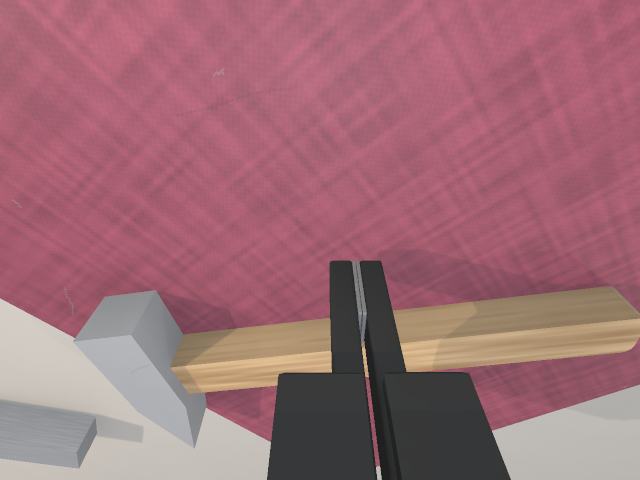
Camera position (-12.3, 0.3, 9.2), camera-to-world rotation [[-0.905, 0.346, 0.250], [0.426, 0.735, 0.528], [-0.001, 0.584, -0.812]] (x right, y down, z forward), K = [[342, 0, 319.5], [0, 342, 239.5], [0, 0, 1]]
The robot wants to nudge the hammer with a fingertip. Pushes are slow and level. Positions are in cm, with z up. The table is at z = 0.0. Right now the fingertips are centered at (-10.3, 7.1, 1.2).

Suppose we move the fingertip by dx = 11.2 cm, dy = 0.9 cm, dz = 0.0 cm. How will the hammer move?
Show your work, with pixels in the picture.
The push goes from (354, 275) to (106, 379).
In the picture, it goes mostly left.
The center of mass is at (184, 365). Projected to the push's height, it's at (182, 370).
The push's line passes above the center of mass.
Pushing left, above the center of mass, turns it counterclockwise.
Answer: It slides, and turns counterclockwise by about 30° (seen from above).
